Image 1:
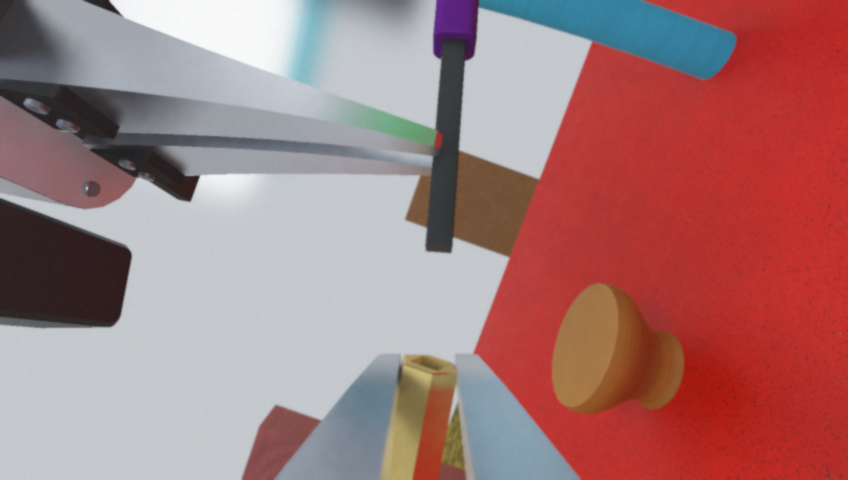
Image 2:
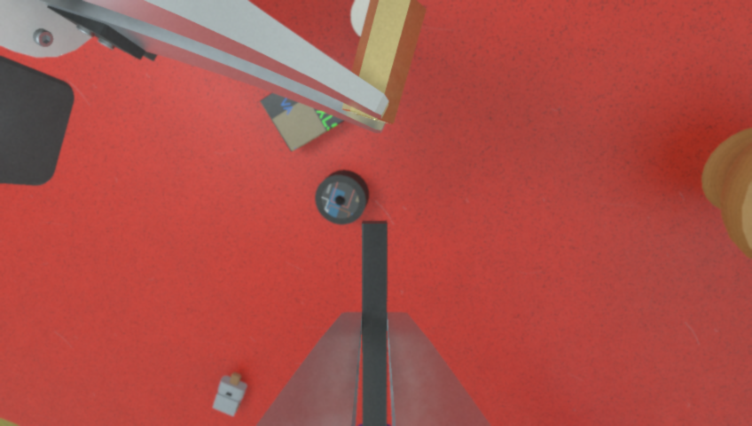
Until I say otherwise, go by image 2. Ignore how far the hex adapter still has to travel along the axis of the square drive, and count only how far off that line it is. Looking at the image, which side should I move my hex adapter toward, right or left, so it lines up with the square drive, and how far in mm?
Right, 2 mm
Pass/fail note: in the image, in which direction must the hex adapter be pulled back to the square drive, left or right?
Right
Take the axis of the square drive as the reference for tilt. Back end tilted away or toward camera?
toward
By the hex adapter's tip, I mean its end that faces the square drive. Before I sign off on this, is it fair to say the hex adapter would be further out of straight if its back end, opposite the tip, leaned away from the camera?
No
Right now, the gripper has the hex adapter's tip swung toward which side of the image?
Left
